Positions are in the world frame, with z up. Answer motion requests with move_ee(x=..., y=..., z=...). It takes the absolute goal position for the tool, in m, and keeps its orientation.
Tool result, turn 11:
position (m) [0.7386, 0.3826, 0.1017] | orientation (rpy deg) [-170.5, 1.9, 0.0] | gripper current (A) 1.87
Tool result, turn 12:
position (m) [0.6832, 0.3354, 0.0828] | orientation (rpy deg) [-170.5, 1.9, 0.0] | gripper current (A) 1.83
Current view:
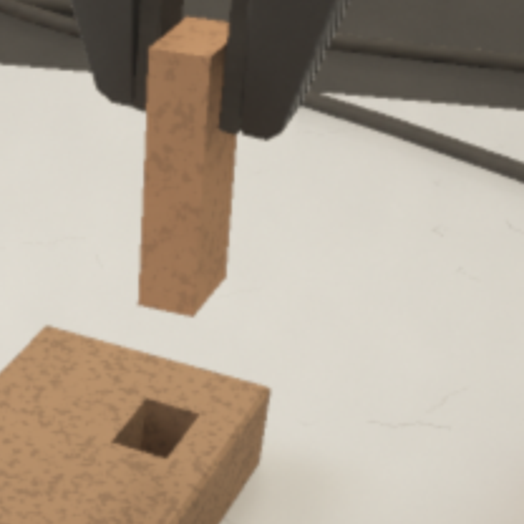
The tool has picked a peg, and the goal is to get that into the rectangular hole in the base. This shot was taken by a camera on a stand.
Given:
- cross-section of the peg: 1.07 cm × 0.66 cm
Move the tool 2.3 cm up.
move_ee(x=0.6832, y=0.3354, z=0.1058)
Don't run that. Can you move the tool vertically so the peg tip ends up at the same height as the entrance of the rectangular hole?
move_ee(x=0.6832, y=0.3354, z=0.0626)
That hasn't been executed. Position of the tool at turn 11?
[0.7386, 0.3826, 0.1017]
